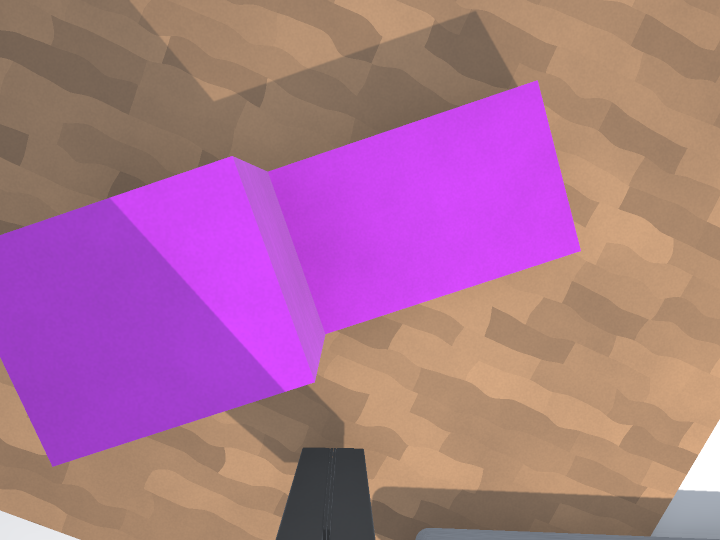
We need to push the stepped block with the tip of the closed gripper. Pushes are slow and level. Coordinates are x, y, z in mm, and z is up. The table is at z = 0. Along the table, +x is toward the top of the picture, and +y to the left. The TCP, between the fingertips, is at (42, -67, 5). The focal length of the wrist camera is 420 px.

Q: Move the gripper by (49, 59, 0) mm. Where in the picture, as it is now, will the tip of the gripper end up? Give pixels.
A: (144, 328)

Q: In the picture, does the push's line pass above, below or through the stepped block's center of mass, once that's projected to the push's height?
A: Below it

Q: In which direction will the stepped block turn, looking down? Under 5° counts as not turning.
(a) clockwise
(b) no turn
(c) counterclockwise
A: a

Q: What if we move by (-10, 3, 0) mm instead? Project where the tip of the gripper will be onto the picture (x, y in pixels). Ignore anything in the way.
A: (323, 496)
